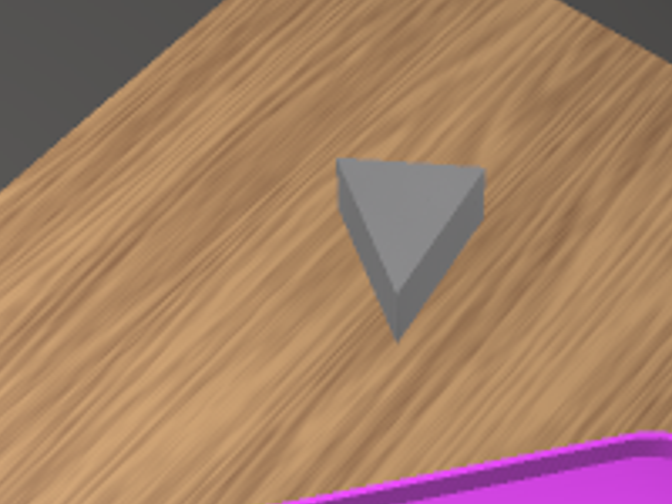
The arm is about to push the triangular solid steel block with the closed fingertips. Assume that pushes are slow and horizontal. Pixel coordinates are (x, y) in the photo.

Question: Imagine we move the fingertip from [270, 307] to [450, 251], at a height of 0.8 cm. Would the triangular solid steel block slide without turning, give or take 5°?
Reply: No
